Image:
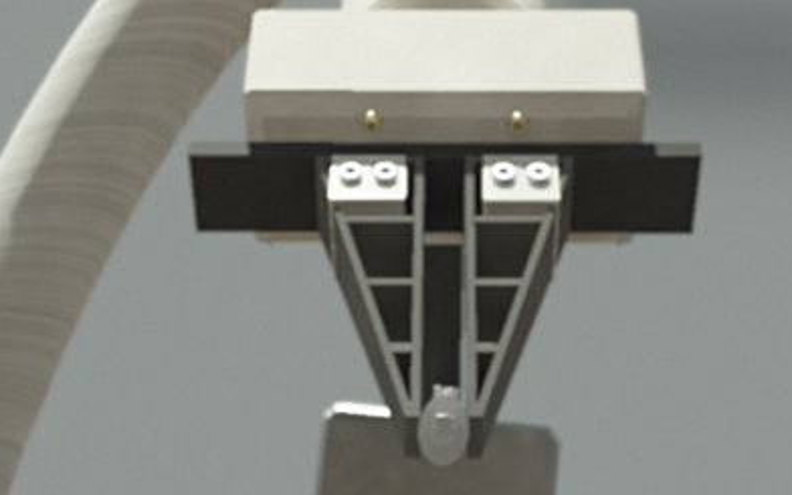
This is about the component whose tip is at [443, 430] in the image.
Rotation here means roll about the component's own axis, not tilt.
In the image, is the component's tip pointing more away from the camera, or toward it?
Toward
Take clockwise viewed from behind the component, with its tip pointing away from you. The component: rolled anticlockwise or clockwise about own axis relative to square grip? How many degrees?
4° anticlockwise
